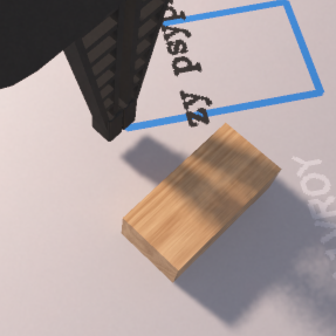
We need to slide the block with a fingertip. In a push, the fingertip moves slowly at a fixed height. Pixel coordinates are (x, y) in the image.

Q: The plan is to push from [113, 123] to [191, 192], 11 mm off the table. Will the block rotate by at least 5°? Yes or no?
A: No
